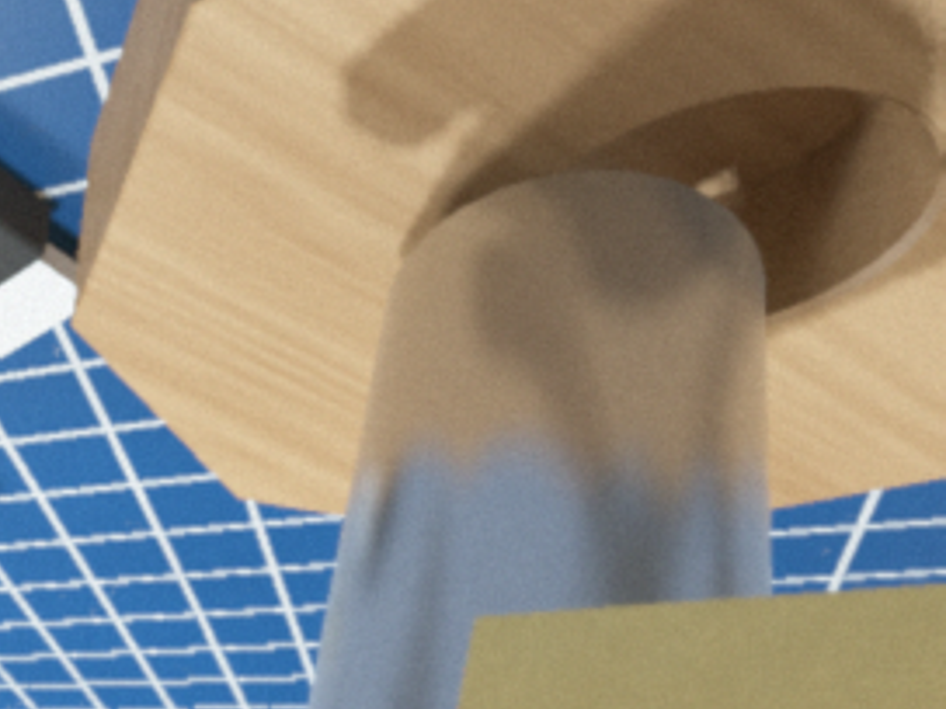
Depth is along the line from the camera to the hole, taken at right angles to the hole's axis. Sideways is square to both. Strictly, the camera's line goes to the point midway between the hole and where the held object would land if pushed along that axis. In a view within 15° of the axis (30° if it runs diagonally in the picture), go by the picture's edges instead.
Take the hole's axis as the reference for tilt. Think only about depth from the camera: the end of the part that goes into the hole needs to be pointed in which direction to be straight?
Toward the camera
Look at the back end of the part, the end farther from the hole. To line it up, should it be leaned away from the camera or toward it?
Away
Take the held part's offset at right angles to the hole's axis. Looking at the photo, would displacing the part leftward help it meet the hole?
No
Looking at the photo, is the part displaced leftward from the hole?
Yes
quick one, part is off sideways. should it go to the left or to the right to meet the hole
to the right
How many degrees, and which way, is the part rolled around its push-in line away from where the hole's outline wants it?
2° counterclockwise.
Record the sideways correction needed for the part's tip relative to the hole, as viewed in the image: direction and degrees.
Left, 4°
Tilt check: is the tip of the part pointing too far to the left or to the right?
right
